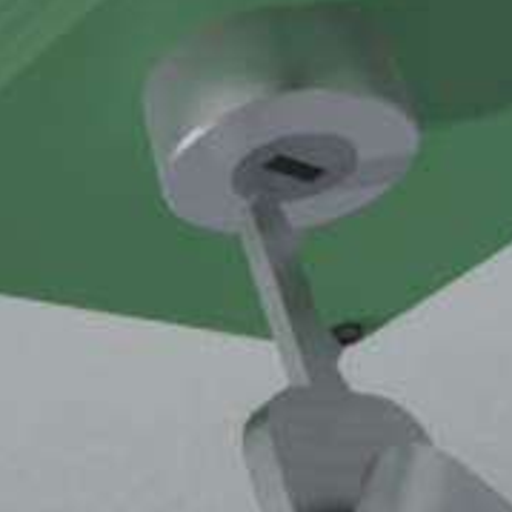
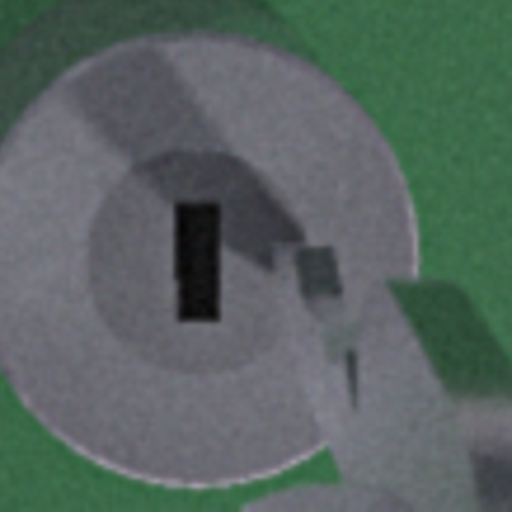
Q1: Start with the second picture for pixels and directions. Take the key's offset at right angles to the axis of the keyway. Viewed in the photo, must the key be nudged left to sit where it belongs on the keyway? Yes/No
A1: Yes
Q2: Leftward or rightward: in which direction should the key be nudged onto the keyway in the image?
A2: Leftward
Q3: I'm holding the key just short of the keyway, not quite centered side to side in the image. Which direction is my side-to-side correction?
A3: Leftward.
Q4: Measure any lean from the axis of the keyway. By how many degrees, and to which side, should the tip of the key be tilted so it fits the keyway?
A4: 5° to the left
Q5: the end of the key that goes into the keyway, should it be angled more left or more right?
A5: left
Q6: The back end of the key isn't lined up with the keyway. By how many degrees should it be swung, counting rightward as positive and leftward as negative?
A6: +5°
